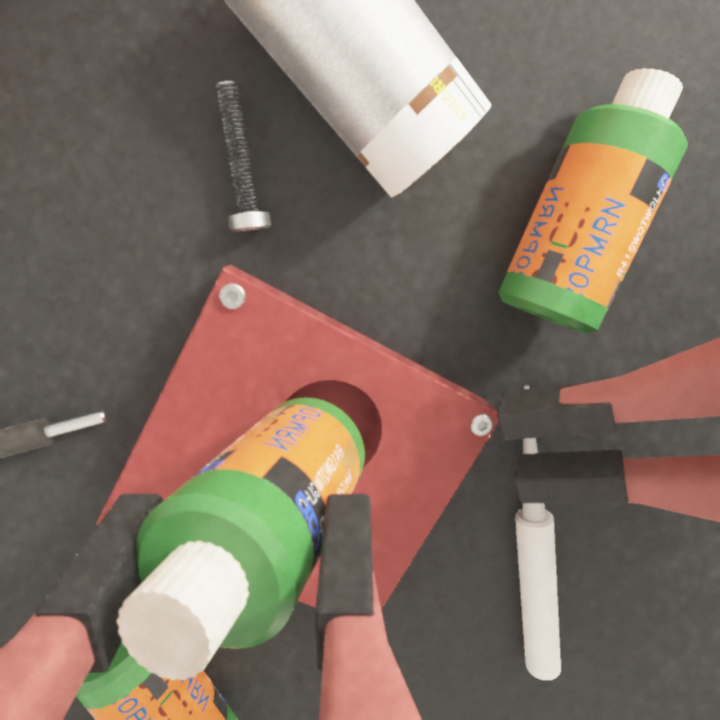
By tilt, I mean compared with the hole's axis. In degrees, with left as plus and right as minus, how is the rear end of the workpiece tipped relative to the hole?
+20°
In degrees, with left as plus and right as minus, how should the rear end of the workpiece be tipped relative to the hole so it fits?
-20°
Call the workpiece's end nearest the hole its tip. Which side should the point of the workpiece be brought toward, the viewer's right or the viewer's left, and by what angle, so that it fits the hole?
The viewer's left, 20°
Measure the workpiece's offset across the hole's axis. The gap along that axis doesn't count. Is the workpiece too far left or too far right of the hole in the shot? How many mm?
Left, 5.0 mm
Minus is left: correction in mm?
5.0 mm
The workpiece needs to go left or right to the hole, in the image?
Right
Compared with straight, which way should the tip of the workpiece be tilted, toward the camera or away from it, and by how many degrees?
Toward the camera, 2°
